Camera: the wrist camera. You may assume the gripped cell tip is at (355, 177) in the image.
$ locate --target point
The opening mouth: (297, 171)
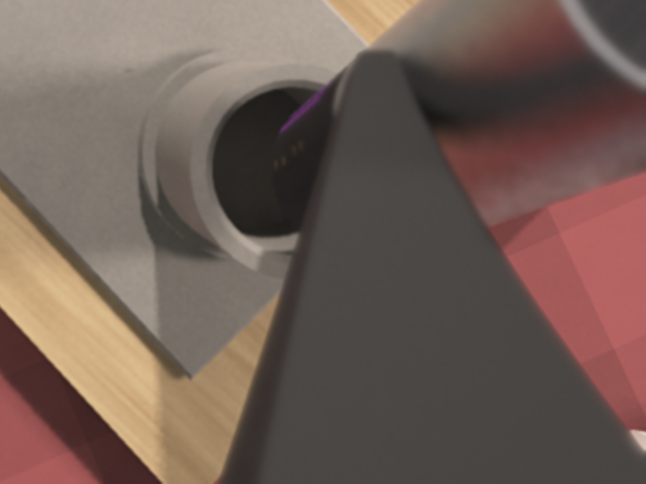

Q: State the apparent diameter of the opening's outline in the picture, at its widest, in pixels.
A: 171
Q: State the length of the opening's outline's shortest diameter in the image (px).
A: 165
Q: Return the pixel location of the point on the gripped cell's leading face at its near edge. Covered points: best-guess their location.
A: (271, 153)
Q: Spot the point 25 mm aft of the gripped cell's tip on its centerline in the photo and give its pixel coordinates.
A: (435, 129)
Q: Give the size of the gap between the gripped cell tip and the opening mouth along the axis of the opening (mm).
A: 10.6
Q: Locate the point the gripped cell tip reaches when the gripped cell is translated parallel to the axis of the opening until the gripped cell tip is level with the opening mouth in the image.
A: (324, 168)
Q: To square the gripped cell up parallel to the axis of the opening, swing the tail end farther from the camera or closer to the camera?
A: farther
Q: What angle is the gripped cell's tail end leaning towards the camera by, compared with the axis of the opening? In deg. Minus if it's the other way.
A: 7
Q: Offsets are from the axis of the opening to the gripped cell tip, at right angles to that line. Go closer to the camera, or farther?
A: Closer.
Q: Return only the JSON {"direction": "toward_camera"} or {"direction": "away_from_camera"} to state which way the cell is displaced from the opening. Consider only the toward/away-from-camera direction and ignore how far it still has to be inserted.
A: {"direction": "away_from_camera"}
